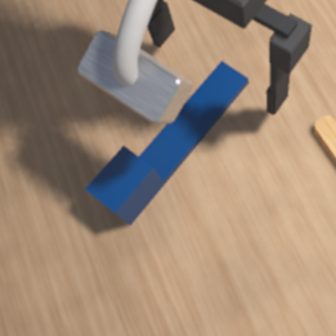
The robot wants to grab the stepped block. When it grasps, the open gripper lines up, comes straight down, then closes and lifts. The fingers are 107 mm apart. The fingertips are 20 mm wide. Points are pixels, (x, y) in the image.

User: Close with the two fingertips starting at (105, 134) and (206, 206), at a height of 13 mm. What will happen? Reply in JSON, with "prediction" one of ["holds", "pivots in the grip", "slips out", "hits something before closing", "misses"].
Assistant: {"prediction": "holds"}
